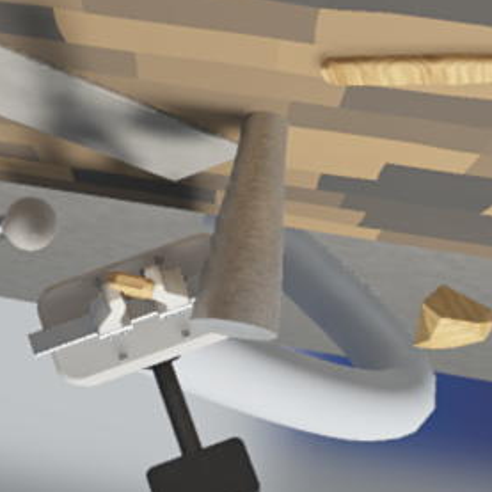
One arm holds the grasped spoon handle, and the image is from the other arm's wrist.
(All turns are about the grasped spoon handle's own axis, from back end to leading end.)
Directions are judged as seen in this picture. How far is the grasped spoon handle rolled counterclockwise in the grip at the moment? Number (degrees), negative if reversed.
-32

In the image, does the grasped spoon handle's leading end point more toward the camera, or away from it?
toward

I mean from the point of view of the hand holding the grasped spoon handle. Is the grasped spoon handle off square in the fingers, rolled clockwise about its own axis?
no
